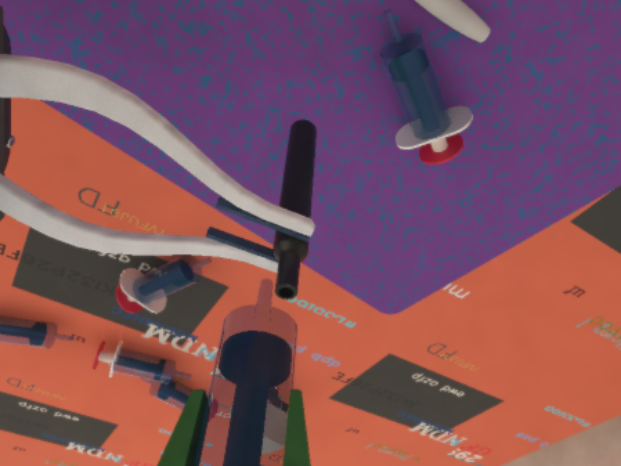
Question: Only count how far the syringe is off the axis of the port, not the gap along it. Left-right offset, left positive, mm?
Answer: 7 mm

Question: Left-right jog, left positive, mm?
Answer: -7 mm

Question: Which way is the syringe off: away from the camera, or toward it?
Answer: toward
